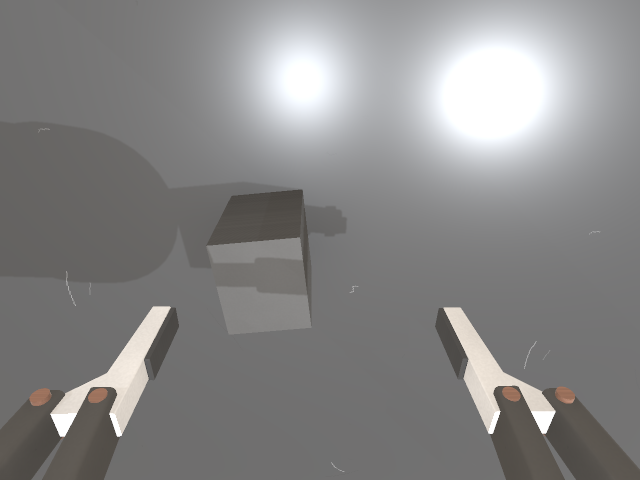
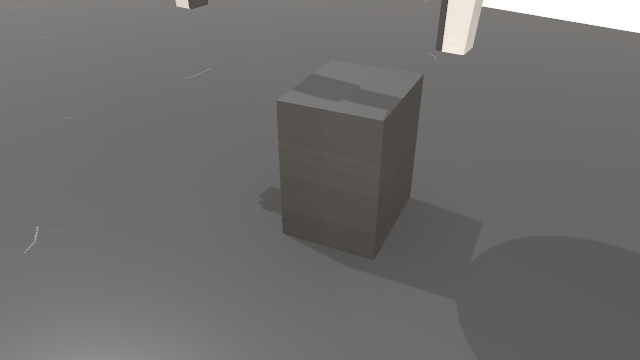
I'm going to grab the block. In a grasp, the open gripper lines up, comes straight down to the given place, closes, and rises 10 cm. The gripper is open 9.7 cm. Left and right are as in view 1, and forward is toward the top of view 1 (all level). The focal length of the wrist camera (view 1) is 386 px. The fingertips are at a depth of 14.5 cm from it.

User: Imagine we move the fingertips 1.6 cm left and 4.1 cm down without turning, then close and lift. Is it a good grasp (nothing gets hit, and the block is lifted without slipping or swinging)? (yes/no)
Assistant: yes
